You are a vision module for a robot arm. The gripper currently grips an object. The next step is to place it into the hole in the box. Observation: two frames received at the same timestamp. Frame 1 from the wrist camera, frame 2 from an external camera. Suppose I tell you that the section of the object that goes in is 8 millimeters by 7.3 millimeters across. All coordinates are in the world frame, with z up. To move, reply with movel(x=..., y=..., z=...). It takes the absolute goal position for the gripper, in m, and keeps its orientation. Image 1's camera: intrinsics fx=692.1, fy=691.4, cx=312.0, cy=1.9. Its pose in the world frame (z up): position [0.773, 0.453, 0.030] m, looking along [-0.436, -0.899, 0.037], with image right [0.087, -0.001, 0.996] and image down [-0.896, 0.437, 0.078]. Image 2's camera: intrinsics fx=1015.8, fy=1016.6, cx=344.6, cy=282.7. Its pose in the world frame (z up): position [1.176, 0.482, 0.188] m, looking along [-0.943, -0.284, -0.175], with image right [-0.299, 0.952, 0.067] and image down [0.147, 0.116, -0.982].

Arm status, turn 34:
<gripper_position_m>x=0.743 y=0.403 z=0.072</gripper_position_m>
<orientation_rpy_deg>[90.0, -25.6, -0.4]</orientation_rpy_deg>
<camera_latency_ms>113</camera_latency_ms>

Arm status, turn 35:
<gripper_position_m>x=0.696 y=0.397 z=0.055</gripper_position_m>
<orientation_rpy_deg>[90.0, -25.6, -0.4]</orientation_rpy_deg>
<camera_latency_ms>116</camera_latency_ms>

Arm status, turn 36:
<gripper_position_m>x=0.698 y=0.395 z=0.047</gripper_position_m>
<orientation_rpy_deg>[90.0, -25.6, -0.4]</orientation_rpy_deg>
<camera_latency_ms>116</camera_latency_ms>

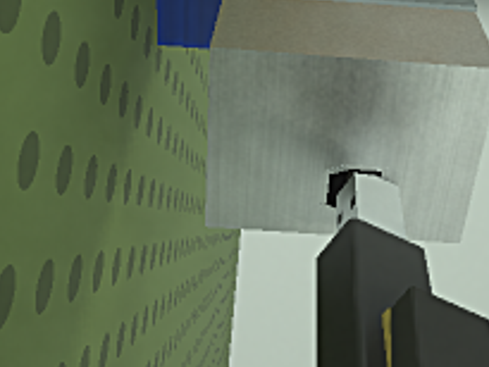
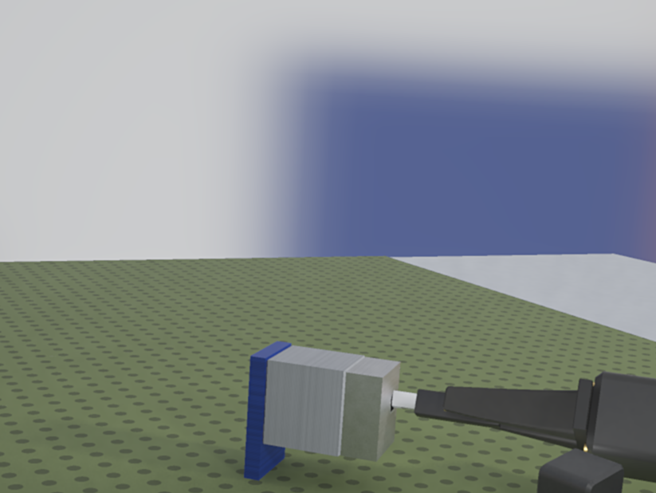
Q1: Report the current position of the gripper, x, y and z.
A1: x=0.698 y=0.395 z=0.047
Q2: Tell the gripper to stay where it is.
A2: movel(x=0.698, y=0.395, z=0.047)
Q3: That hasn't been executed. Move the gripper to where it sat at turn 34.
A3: movel(x=0.743, y=0.403, z=0.072)
